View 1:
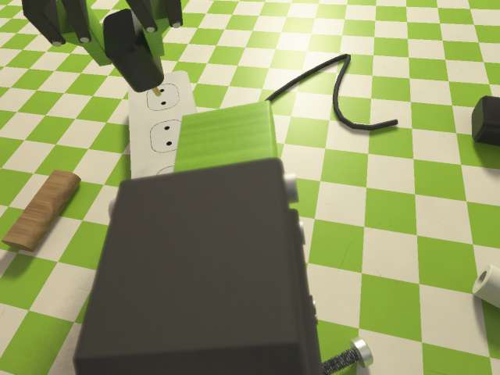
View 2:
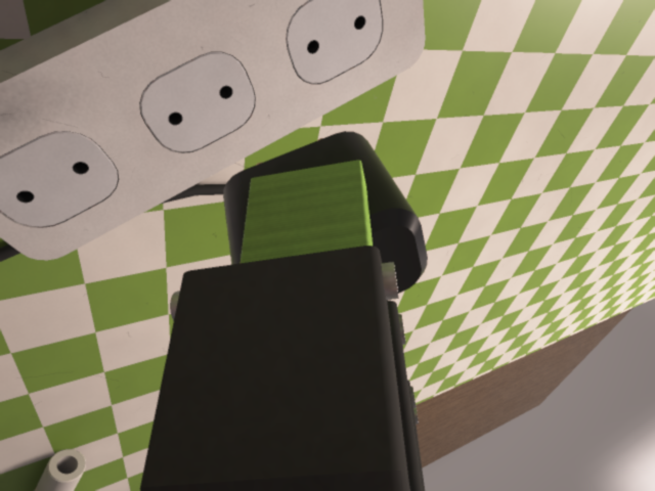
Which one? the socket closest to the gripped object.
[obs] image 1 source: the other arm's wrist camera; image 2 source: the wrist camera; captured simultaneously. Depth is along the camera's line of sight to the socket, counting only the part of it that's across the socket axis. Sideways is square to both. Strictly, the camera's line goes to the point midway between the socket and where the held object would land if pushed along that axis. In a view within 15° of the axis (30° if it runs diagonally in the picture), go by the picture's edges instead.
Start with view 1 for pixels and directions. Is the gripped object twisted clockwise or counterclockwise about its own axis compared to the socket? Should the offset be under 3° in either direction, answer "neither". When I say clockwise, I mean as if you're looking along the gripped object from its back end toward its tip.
neither
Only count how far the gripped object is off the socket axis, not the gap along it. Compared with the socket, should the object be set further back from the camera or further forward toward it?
Further forward
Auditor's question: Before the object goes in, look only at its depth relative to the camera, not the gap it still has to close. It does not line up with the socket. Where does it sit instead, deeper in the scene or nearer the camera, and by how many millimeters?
Deeper in the scene, 13.8 mm
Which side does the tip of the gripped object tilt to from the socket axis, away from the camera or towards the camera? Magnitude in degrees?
away, 10°
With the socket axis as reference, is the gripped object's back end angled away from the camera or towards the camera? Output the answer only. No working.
towards
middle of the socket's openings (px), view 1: (168, 135)
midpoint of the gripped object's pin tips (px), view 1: (157, 85)
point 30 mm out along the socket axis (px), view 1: (157, 108)
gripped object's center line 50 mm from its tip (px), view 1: (122, 35)
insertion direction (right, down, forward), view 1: [0.08, 0.58, 0.81]
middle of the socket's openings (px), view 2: (201, 105)
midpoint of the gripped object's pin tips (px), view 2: (291, 155)
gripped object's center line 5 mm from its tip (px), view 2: (294, 164)
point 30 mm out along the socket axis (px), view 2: (231, 152)
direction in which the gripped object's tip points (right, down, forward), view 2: [-0.24, -0.63, 0.74]
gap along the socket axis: 39.6 mm
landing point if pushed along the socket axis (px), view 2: (243, 95)
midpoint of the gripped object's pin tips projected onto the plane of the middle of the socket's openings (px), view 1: (170, 123)
